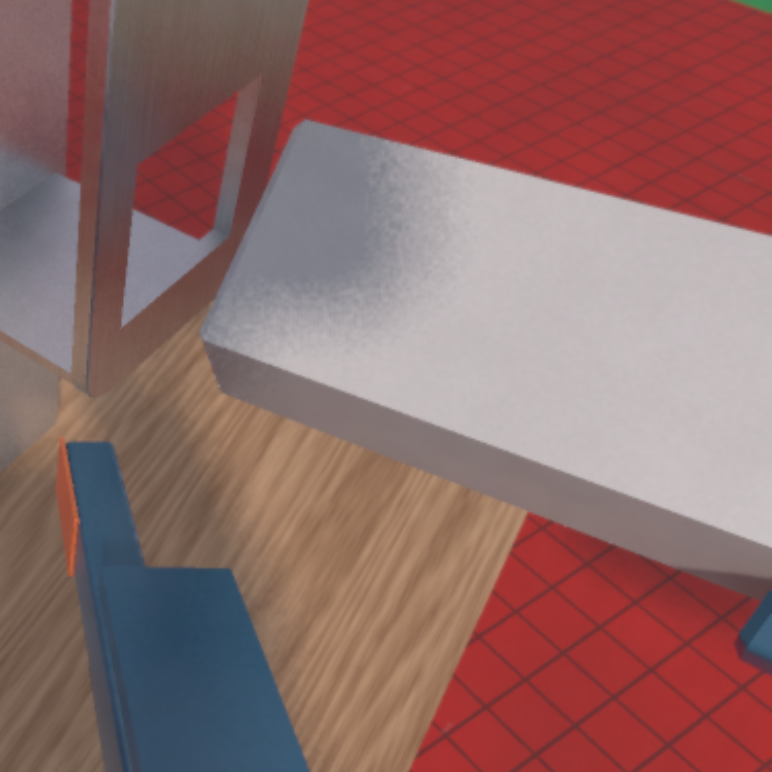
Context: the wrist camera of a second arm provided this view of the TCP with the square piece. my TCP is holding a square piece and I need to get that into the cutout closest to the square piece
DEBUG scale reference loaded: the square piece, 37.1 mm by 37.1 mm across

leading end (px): (251, 268)
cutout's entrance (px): (189, 205)
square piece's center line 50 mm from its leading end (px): (579, 374)
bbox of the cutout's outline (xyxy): [120, 72, 262, 328]
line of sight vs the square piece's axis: 80 deg
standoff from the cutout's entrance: 21 mm
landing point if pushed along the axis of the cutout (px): (152, 221)
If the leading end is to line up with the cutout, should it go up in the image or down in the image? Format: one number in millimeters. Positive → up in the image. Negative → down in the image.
5
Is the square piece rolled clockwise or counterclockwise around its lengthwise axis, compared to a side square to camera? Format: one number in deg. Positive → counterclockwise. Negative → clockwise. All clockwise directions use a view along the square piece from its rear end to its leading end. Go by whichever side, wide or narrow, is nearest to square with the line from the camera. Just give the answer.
-17
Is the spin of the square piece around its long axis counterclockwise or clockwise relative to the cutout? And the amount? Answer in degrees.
counterclockwise, 33 deg
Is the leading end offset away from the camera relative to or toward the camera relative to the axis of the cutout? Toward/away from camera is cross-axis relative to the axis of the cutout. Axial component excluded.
toward
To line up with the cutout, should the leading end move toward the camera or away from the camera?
away
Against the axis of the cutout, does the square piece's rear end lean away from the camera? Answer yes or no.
yes
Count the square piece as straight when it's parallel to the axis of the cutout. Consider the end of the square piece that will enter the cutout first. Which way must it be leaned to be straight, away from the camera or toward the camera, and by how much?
Away from the camera, 9°
